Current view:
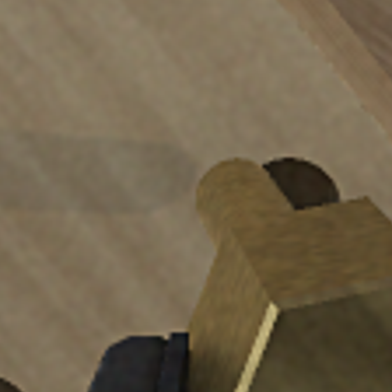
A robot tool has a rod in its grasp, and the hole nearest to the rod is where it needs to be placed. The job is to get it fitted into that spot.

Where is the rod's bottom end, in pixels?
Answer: [235, 198]
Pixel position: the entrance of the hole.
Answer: [289, 206]
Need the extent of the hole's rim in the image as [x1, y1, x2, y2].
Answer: [238, 157, 341, 253]
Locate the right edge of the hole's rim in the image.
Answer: [340, 212]
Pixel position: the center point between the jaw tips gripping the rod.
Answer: [346, 360]
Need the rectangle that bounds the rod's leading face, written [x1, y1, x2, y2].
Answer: [195, 158, 275, 238]
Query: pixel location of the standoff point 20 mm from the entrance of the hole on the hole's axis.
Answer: [281, 301]
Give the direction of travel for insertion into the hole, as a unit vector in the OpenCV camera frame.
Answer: [0.00, -0.22, 0.98]
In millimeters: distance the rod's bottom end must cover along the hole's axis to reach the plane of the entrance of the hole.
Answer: 5.2 mm
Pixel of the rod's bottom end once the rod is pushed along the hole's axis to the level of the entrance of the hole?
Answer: [239, 176]
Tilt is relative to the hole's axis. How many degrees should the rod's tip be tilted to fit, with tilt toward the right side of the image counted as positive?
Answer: 11.7°
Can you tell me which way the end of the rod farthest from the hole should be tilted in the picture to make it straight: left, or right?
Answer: Left
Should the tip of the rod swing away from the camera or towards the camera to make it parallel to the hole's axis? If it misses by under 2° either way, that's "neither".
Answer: Towards
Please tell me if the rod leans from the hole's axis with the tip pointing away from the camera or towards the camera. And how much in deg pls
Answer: 10.6° away
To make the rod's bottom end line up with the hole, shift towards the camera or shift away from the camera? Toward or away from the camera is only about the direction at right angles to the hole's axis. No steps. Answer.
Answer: Away
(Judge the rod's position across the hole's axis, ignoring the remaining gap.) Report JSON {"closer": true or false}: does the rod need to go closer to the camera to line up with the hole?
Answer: {"closer": false}
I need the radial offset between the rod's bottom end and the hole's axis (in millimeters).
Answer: 6.0
